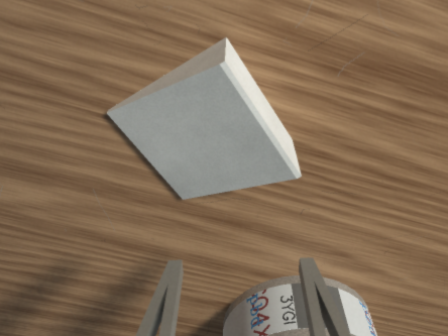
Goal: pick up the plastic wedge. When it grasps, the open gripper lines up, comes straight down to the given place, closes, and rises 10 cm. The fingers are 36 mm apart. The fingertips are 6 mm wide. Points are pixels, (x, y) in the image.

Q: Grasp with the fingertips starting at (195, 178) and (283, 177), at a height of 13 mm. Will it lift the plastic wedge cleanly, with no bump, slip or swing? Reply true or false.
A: false
